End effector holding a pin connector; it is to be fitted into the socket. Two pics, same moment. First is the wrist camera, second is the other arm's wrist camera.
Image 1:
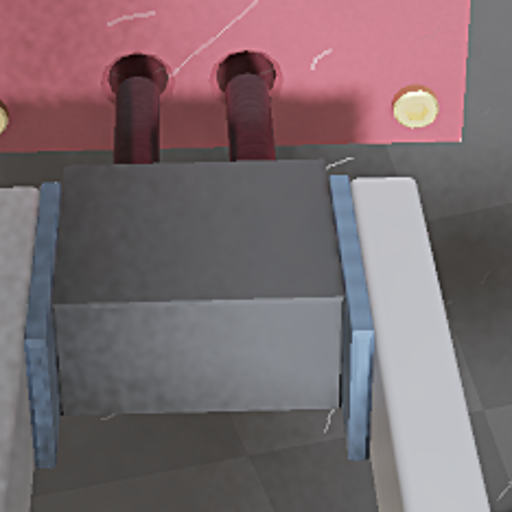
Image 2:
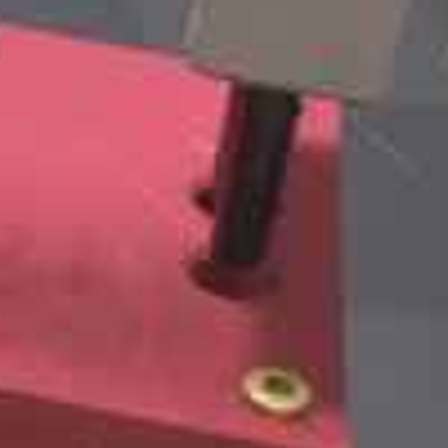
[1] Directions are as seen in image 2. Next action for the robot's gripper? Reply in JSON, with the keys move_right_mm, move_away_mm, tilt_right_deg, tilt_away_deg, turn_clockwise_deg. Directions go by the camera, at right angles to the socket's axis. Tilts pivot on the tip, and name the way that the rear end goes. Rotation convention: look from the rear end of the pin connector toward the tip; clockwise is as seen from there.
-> {"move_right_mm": 0.0, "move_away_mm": 0.0, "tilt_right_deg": 0, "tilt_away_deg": 0, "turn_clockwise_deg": 0}
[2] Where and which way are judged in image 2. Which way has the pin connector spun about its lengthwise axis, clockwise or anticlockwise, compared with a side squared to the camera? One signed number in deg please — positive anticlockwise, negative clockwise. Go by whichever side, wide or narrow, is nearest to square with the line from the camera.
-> 5
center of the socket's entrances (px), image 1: [192, 81]
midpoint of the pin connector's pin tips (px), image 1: [192, 92]
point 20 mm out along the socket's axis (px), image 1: [195, 206]
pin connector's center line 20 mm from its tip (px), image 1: [195, 221]
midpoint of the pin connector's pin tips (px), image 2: [237, 216]
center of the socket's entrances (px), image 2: [232, 235]
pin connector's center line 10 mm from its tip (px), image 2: [260, 114]
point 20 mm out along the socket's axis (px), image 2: [278, 29]
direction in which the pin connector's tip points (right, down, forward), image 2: [-0.09, 0.90, 0.42]
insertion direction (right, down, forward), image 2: [-0.09, 0.90, 0.42]
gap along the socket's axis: 0.20 cm
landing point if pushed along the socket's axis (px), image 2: [233, 235]
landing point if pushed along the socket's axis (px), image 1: [192, 81]
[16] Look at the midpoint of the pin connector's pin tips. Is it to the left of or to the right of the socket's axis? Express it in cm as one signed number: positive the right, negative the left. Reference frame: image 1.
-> 0.00
